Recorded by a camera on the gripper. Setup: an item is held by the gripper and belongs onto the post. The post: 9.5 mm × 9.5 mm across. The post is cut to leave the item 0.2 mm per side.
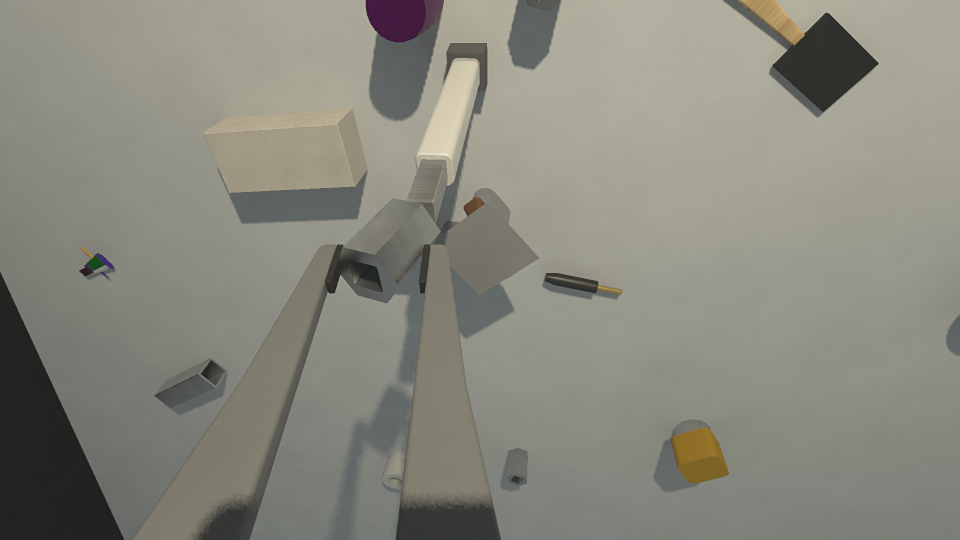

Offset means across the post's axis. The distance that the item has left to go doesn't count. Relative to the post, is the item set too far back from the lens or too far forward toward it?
Too far forward toward the lens, 1.6 mm.
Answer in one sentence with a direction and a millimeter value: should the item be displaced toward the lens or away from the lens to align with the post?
It should be displaced 1.6 mm away from the lens.
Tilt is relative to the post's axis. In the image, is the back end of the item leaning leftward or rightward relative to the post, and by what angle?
Leftward, 17°
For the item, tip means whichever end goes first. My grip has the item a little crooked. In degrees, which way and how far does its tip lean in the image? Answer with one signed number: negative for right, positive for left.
-17°
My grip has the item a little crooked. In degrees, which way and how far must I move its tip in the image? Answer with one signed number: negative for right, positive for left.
17°
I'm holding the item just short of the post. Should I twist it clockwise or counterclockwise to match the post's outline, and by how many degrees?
Clockwise, 2 degrees.
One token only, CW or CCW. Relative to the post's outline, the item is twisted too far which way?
CCW
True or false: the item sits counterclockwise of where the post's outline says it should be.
True.
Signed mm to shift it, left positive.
-1.6 mm
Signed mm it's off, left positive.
1.6 mm
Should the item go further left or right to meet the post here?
right
